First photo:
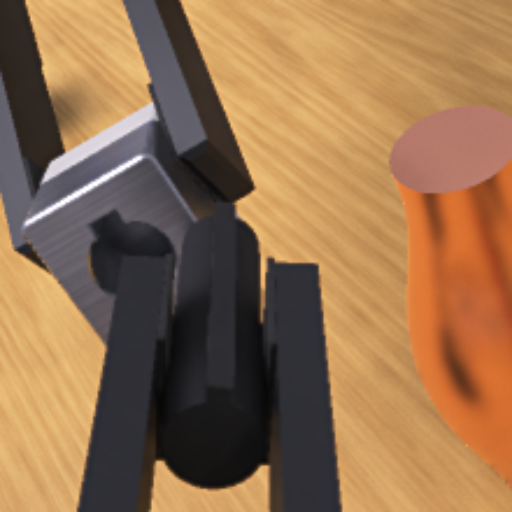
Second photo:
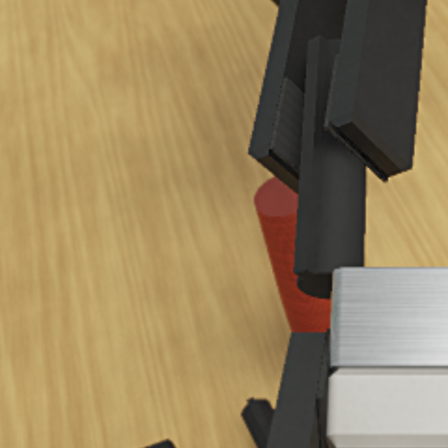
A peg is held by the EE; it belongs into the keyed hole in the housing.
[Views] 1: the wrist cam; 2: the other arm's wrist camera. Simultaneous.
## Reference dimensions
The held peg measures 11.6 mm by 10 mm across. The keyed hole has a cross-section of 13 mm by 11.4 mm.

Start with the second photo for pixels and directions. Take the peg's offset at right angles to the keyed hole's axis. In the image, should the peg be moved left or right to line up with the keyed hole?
Right
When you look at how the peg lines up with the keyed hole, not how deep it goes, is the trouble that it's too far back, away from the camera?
Yes
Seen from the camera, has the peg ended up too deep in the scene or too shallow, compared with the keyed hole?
Too deep
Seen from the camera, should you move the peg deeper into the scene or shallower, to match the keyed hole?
Shallower
